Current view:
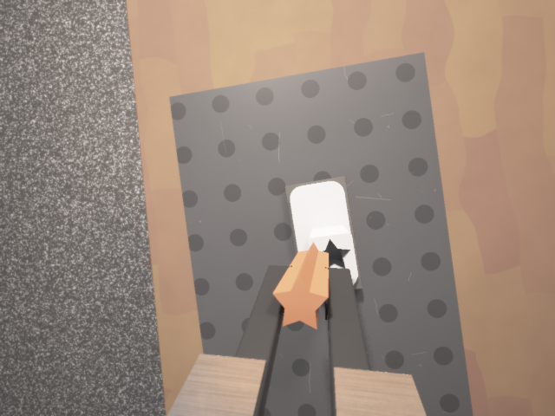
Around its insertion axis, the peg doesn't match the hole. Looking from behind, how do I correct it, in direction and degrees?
Counter-clockwise by 9°
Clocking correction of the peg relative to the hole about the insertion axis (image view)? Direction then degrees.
CCW 9 deg
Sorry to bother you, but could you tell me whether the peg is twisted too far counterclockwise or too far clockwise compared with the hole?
Clockwise
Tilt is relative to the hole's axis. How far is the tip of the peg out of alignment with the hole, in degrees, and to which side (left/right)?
2 degrees, right
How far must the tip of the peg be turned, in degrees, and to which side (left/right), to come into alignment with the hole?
2 degrees, left
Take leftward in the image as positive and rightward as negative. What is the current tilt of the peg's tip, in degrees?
-2°
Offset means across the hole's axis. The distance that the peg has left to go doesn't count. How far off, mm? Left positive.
13.6 mm
